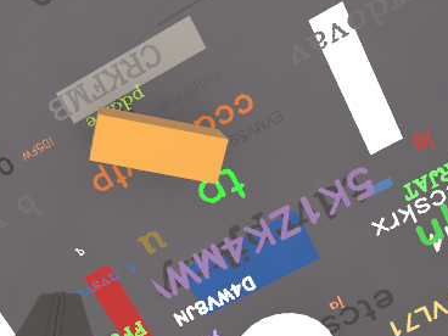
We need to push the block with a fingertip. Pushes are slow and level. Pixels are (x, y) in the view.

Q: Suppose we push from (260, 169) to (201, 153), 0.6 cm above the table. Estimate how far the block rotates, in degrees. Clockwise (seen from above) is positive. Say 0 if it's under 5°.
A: 0
